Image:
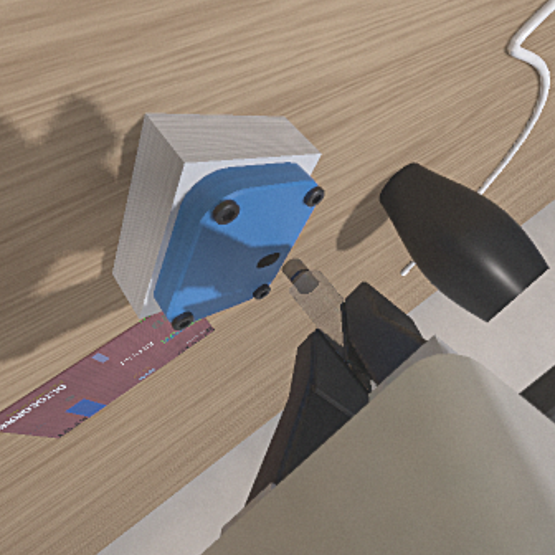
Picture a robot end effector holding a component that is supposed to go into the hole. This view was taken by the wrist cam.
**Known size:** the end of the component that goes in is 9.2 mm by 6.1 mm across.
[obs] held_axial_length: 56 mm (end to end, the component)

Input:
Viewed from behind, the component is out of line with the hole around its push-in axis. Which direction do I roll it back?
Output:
Counterclockwise
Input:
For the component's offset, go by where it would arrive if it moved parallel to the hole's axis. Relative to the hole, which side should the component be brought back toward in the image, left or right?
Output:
Left
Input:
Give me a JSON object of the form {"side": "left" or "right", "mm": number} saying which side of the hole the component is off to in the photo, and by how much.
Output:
{"side": "right", "mm": 5}
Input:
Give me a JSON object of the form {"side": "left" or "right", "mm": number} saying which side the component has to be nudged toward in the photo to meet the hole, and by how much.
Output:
{"side": "left", "mm": 5}
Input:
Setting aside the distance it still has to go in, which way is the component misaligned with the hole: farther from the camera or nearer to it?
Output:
Farther
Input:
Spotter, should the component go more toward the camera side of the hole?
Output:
Yes
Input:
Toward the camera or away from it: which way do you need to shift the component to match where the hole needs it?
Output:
Toward
